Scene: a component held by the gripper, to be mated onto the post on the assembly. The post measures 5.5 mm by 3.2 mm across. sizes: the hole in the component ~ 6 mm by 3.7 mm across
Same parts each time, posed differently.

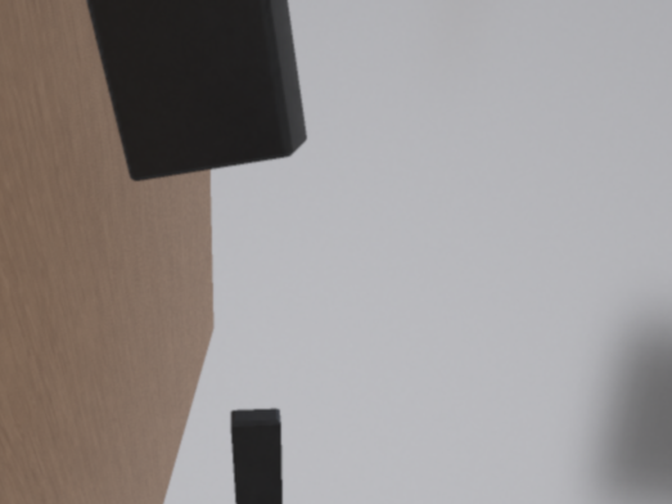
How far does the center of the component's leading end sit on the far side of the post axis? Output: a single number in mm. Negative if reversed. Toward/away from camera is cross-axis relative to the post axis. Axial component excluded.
-3.1
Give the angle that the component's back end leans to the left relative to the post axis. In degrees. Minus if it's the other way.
8
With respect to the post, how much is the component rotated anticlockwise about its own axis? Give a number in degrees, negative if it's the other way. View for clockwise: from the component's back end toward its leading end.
-10

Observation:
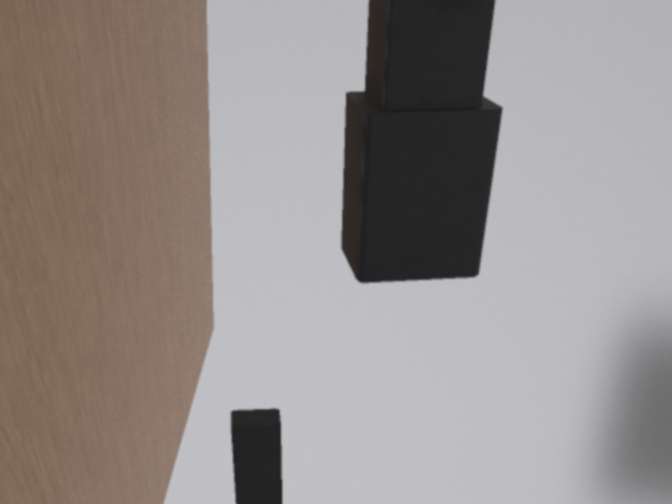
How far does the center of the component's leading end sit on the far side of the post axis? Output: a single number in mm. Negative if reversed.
13.0
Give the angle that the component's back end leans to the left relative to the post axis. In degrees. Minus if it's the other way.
0
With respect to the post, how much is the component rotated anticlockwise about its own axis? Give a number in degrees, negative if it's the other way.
3

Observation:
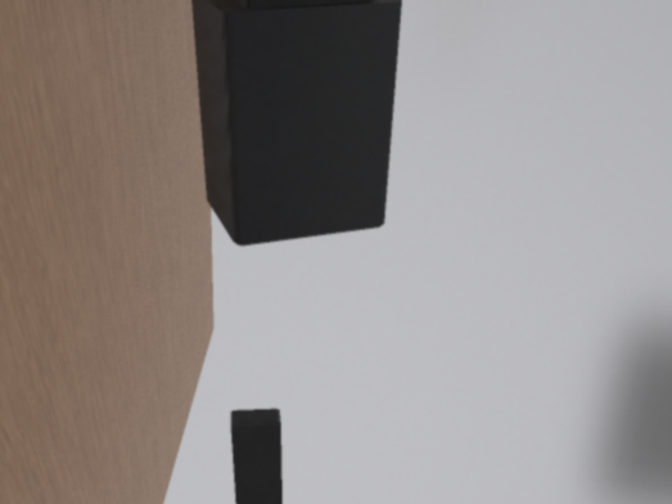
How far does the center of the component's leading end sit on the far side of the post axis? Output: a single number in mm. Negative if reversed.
-2.7
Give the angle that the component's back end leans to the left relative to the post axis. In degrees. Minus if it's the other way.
0
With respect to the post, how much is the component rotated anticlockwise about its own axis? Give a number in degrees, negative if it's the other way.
14

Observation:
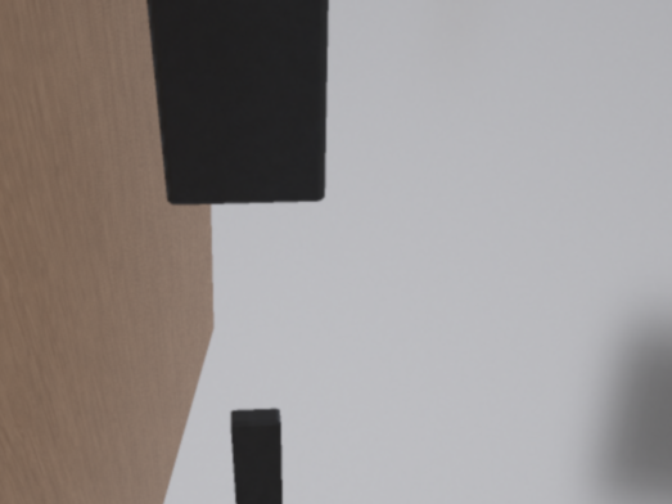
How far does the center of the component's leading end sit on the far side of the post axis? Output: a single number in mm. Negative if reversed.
0.0
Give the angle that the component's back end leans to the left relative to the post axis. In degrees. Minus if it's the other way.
0
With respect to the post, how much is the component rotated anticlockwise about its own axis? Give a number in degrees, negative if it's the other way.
0

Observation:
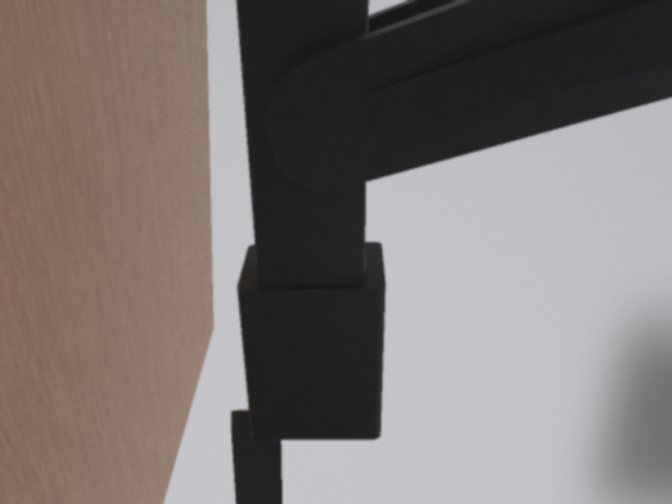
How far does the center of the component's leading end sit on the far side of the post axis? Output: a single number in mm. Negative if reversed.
-0.4
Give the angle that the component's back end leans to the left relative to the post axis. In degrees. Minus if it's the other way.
2
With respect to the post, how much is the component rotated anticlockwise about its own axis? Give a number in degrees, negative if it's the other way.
-7

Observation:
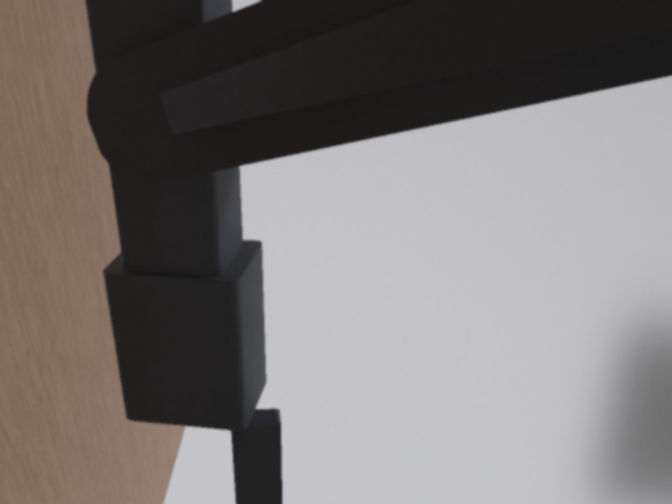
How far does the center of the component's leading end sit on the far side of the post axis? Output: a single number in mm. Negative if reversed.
3.4
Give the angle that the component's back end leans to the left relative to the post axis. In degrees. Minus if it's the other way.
0
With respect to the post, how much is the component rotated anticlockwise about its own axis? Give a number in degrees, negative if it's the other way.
-14

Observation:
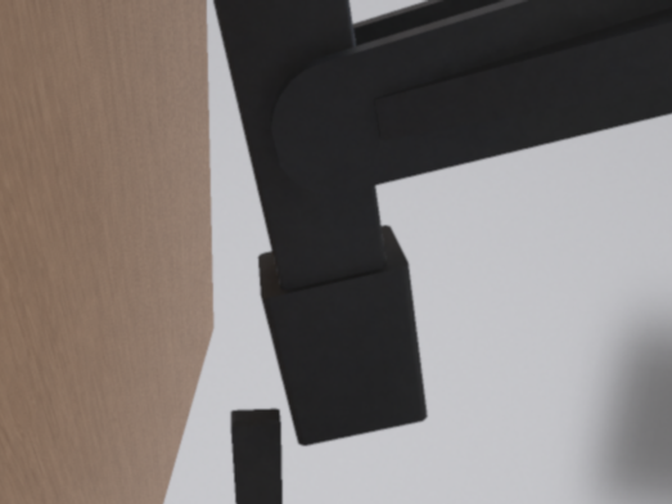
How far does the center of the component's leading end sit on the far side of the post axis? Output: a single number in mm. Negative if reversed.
-0.7
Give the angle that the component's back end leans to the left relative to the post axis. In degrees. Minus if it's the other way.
11
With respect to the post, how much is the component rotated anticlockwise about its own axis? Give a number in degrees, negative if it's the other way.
0

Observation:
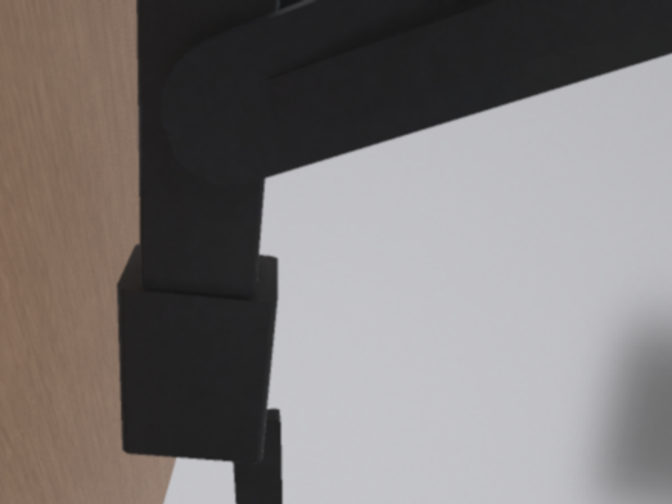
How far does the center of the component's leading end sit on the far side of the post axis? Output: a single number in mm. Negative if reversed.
-5.2
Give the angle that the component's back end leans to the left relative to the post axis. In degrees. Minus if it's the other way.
-6
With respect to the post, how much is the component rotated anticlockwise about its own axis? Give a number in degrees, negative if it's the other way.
-3
